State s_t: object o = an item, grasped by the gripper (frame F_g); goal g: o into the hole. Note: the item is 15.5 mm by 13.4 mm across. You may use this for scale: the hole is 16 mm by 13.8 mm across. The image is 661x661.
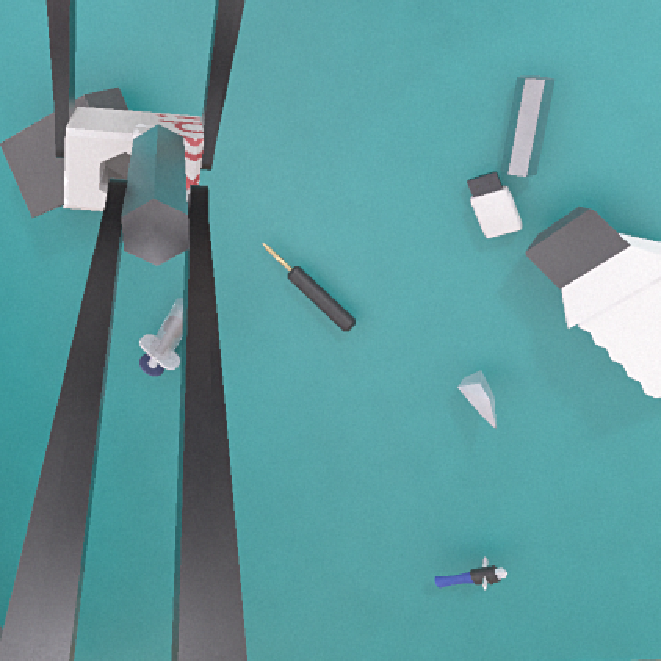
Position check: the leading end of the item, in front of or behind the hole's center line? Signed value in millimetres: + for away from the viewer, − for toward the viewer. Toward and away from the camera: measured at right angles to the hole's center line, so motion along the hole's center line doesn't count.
-12
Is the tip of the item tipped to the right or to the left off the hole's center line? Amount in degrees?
Left, 0.7°
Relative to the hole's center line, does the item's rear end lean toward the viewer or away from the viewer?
Away
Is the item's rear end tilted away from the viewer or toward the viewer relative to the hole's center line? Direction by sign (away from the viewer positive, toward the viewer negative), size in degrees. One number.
2.4
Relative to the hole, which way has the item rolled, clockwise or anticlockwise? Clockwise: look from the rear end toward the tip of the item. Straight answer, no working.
Anticlockwise
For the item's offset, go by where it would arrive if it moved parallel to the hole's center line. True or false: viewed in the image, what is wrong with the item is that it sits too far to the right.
True
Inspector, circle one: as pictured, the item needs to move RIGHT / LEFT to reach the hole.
Left
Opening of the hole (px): [123, 178]
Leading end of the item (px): [159, 151]
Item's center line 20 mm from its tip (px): [157, 182]
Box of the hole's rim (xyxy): [98, 152, 148, 202]
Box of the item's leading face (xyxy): [133, 125, 184, 176]
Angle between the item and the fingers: 22.4°
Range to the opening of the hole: 18.3 cm
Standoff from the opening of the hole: 8 mm
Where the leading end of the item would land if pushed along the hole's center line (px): [159, 142]
